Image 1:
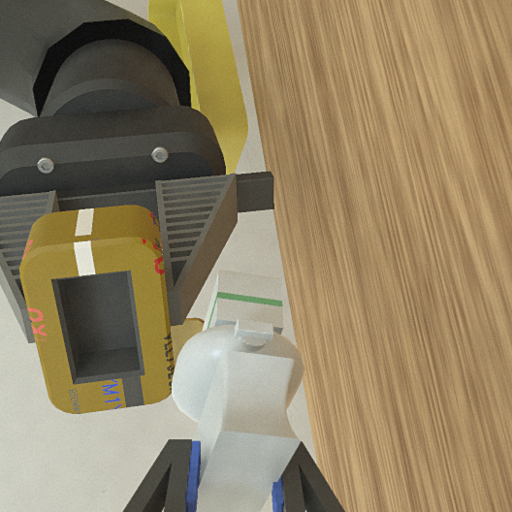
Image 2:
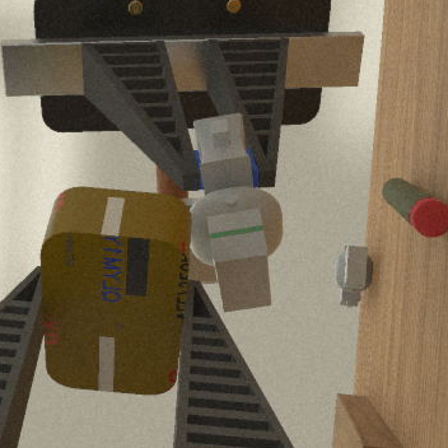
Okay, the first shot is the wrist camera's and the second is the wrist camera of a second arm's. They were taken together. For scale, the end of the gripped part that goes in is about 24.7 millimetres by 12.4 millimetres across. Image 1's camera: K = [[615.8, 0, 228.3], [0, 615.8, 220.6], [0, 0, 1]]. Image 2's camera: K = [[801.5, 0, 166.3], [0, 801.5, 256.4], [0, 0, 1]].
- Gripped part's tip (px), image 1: (236, 310)
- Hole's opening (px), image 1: (100, 329)
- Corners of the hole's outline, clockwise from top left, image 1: (56, 282), (126, 274), (140, 372), (76, 380)
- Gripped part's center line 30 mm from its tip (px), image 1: (235, 447)
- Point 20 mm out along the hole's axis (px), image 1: (96, 394)
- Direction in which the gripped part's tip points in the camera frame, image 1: [0.02, -0.69, 0.73]
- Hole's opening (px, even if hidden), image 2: (119, 274)
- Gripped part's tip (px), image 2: (244, 285)
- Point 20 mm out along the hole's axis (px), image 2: (128, 220)
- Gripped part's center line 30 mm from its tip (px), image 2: (227, 186)
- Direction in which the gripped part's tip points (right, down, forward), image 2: [0.09, 0.83, -0.55]
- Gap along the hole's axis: 6.9 mm
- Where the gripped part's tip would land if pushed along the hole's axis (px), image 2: (244, 305)
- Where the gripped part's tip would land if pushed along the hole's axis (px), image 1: (232, 292)
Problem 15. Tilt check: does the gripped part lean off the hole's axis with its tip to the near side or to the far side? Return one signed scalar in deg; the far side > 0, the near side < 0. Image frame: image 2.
16
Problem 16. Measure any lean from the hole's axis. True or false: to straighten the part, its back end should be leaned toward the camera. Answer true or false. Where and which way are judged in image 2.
false
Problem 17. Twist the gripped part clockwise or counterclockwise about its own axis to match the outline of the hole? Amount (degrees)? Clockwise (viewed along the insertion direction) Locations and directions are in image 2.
Counterclockwise, 13°
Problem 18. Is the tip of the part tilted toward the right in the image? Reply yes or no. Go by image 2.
yes
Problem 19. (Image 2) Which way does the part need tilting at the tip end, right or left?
Left
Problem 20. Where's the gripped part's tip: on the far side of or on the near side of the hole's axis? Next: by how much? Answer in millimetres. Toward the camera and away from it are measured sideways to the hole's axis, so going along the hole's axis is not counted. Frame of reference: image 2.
Far side, 6.5 mm
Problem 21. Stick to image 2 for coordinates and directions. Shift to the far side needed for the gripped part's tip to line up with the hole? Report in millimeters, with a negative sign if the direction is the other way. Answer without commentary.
-6.5
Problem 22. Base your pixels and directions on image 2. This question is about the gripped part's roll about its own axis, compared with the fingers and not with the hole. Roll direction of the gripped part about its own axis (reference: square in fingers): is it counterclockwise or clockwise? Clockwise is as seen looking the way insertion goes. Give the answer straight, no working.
Clockwise
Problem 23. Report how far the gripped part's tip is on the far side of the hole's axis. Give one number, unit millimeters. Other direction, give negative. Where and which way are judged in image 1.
-6.1
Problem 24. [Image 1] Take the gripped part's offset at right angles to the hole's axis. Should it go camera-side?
No.
